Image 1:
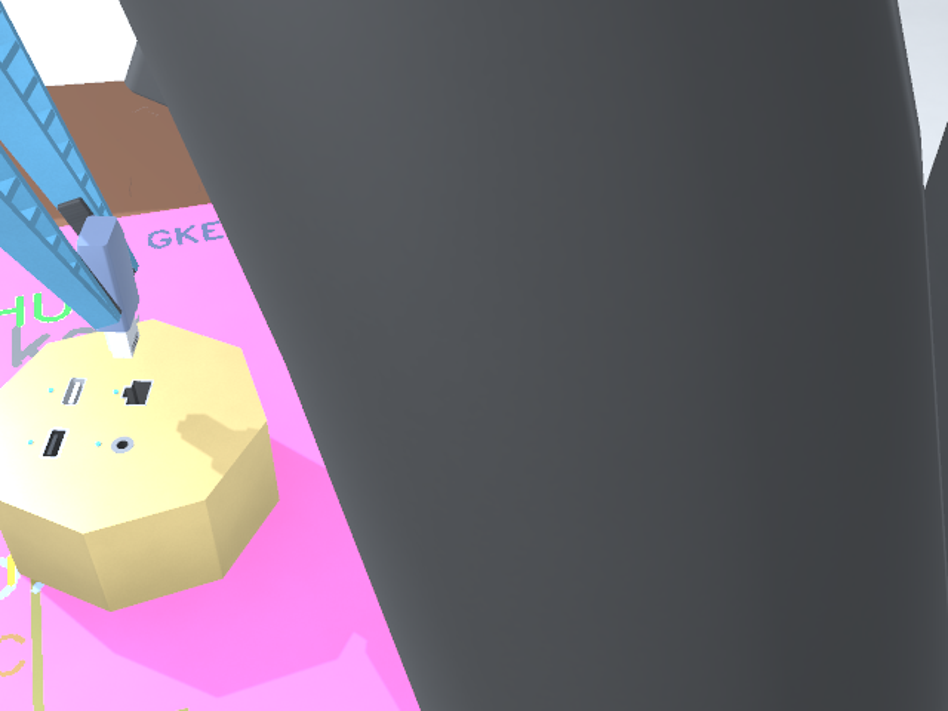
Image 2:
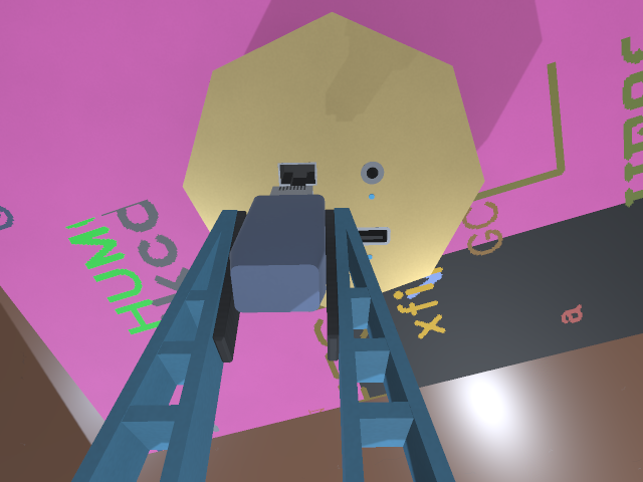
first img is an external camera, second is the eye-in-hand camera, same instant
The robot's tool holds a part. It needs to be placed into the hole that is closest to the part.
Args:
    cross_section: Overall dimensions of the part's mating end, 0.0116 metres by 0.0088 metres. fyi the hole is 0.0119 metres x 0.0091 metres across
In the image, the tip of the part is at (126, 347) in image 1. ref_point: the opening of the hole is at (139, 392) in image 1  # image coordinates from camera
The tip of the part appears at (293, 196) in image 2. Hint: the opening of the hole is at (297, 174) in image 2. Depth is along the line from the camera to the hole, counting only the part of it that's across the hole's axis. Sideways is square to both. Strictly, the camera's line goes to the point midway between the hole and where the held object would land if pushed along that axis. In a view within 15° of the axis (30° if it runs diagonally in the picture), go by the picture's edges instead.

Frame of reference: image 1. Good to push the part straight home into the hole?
Yes. It's lined up and straight, so guide it straight in.
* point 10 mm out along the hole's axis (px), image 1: (133, 373)
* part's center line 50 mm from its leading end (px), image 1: (97, 234)
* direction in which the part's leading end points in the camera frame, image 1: [-0.02, 0.72, 0.69]
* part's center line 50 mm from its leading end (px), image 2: (276, 285)
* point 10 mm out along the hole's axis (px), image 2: (296, 183)
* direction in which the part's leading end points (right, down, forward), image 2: [0.00, -0.42, 0.91]
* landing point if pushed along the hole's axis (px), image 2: (297, 174)
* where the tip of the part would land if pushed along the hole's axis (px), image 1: (138, 392)
